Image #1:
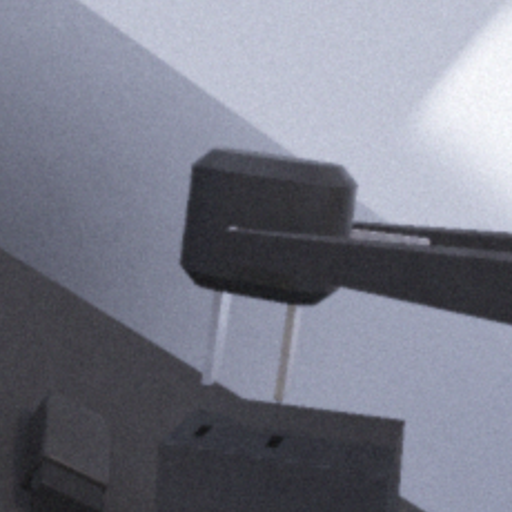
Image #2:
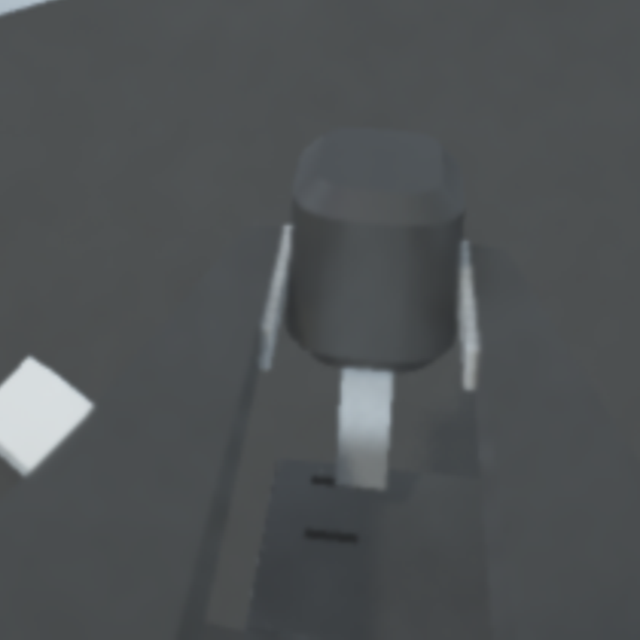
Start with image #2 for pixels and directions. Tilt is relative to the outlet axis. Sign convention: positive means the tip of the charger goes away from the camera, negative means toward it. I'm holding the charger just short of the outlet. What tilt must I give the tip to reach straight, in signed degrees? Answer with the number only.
-4
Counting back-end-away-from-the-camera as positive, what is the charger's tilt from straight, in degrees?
-4 degrees
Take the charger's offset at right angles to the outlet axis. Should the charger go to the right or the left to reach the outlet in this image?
The left
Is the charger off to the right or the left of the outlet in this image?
The right
